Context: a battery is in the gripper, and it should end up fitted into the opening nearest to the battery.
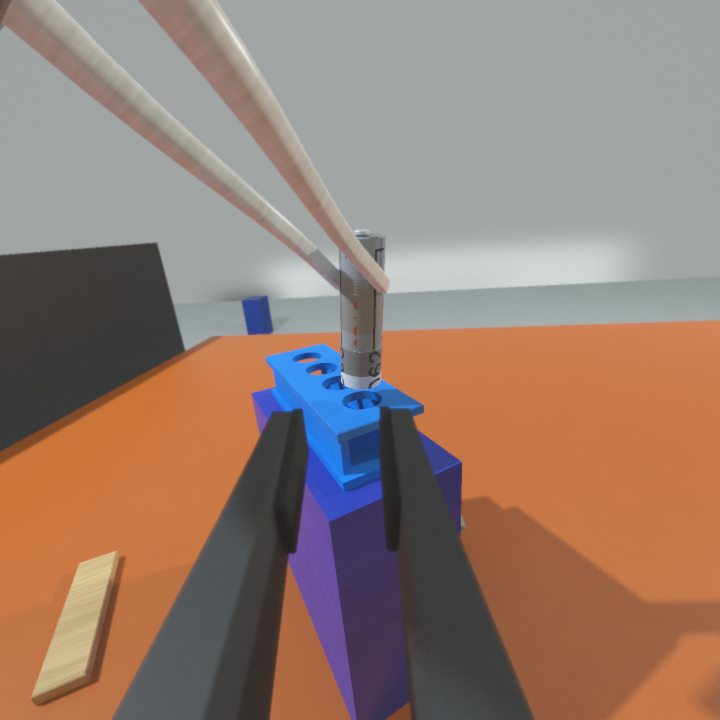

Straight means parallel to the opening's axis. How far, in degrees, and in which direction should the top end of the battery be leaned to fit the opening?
5° to the left
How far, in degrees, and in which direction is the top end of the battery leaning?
5° to the right
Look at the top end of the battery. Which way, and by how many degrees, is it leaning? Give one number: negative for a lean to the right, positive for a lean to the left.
-5°
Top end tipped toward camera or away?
toward
